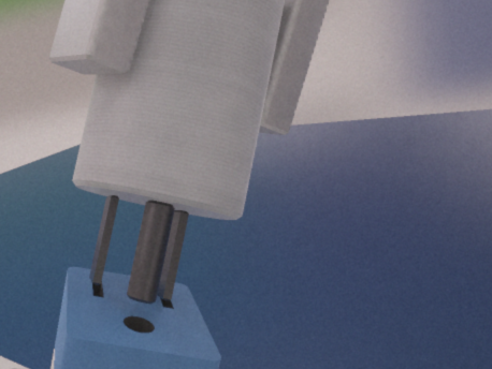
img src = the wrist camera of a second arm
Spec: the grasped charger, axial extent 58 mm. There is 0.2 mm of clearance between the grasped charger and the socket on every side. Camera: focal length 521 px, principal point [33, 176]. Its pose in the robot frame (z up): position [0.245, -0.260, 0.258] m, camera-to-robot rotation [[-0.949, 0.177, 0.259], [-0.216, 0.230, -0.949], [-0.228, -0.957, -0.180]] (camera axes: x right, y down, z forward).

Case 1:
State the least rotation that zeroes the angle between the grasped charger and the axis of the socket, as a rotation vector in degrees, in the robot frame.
[-18, 1, -7]
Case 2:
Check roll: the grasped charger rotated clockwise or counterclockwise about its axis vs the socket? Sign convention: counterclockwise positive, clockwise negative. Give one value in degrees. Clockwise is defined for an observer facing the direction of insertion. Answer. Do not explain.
0.5
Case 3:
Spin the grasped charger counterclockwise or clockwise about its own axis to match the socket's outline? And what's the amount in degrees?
Clockwise, 0.5 degrees
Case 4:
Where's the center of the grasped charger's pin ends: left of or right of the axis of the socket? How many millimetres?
Left, 0.6 mm
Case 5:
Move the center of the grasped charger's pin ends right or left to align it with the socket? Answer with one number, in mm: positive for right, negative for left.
0.6
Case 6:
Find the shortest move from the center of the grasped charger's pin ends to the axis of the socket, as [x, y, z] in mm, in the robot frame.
[-0.6, -1.7, -0.3]
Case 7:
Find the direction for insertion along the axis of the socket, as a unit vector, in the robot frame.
[0.37, 0.01, -0.93]
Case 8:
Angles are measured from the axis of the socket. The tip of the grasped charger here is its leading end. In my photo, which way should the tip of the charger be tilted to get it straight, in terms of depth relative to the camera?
Away from the camera
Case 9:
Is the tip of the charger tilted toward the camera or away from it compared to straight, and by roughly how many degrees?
Toward the camera, 18.9°
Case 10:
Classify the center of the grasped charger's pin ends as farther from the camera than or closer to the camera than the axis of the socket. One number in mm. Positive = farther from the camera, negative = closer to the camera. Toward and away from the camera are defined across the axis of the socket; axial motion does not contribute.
-1.7
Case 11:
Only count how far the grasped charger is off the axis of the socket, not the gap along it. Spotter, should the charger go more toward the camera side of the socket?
No
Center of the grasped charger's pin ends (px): [133, 294]
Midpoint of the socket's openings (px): [134, 307]
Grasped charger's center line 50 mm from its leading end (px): [191, 19]
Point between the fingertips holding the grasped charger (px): [172, 100]
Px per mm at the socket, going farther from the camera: 2.6
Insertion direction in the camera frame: [-0.14, 0.96, 0.25]
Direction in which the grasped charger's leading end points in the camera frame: [-0.22, 0.97, -0.06]
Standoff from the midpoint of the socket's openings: 3.1 mm
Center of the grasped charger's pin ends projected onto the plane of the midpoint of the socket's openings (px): [130, 310]
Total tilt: 18.9 degrees
